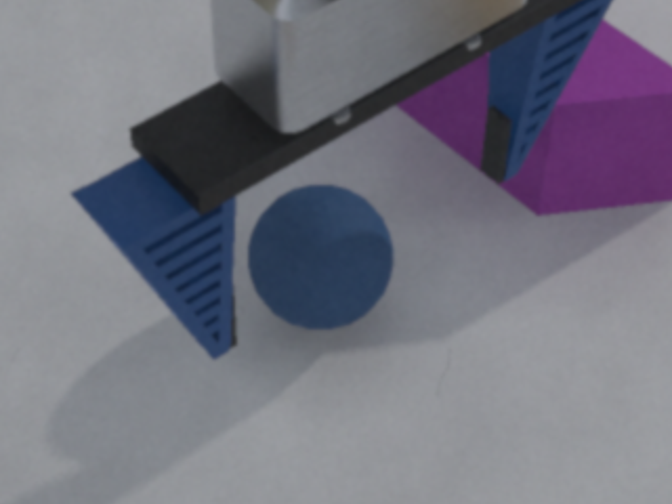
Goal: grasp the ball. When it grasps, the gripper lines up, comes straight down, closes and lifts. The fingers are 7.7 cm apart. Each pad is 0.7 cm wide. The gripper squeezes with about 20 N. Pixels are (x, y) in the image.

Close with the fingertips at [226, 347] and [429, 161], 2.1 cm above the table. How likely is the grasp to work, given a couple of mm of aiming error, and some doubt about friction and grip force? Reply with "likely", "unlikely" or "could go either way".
likely
